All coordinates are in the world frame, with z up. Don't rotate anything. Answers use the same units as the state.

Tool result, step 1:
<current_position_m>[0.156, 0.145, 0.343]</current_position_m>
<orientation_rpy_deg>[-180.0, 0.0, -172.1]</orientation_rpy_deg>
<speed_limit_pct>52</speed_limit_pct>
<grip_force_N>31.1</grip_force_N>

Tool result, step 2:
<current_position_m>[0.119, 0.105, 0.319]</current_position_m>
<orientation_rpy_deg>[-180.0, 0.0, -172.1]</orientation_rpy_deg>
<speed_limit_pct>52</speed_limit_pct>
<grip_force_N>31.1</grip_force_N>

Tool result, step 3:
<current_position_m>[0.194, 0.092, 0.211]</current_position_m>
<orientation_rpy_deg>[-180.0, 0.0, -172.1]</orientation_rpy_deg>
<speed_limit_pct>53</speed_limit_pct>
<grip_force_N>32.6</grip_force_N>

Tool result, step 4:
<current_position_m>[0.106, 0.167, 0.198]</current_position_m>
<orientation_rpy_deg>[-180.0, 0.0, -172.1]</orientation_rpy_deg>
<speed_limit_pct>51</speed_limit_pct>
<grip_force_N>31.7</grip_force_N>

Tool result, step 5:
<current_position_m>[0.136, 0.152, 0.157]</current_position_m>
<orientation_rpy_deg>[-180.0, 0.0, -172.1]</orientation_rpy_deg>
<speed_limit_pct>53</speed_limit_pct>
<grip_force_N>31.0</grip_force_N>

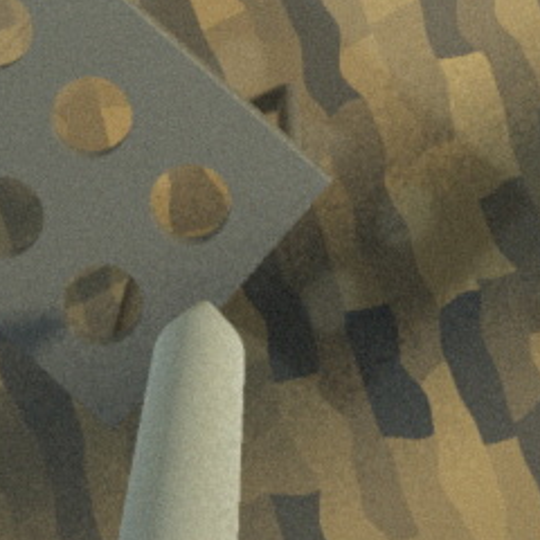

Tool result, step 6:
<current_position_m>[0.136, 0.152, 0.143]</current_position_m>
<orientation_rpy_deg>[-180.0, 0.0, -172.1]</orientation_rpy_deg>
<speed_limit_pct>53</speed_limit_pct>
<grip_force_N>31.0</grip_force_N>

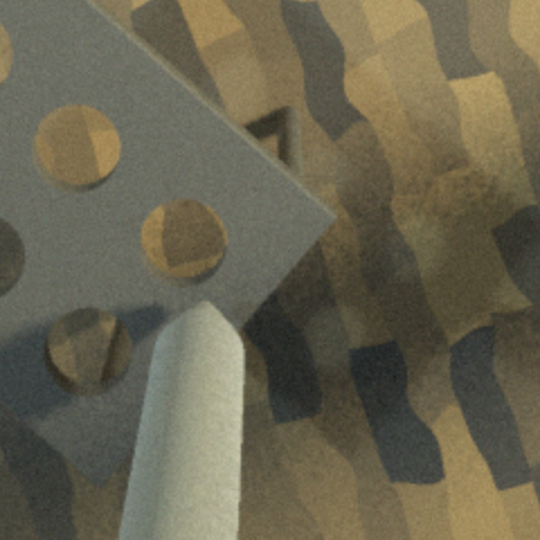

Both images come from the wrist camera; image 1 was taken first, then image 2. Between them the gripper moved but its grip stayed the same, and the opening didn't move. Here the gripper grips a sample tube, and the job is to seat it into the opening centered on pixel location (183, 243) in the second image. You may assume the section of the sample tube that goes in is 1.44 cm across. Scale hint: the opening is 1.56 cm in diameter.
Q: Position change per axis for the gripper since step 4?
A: [0.030, -0.015, -0.055]
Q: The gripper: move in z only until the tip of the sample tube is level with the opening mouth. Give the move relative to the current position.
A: [0.000, 0.000, -0.006]
